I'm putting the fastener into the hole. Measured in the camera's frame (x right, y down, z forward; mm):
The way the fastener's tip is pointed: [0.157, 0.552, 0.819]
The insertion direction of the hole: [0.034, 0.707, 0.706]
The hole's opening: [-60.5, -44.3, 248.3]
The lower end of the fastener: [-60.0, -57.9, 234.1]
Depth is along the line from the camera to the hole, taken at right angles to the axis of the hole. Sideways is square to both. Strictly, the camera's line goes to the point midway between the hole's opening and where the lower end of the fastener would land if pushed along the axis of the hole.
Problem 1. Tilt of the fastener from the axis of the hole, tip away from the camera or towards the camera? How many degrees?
8 degrees away
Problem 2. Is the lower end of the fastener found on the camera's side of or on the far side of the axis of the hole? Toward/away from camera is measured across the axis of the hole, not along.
Camera's side
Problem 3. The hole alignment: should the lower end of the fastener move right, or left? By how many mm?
1 mm left
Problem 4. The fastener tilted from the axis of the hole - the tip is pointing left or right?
Right
